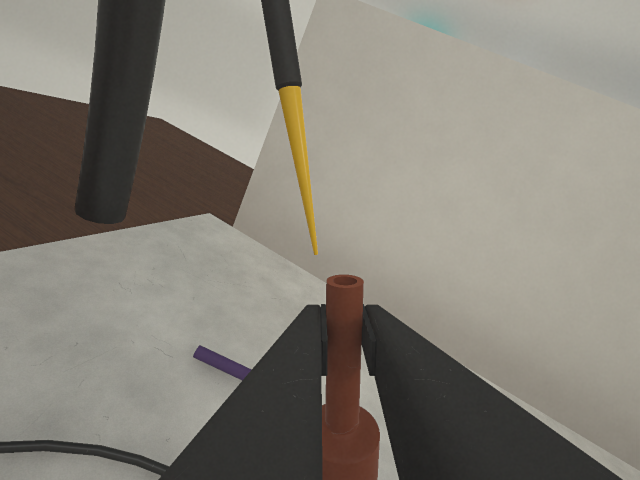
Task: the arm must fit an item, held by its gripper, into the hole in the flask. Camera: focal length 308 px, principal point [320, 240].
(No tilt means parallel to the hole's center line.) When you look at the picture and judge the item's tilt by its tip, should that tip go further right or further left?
The tip should go further left.

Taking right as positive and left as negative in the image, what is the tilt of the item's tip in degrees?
9°

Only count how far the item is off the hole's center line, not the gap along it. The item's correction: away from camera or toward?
Toward the camera.

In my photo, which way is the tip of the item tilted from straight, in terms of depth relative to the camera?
Toward the camera

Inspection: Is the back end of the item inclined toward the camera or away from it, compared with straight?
The back end is inclined 4° away from the camera.

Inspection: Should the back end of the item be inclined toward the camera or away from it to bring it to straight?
The back end should be inclined 4° toward the camera.

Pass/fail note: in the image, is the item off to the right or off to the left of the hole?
Off to the left

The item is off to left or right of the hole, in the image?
Left
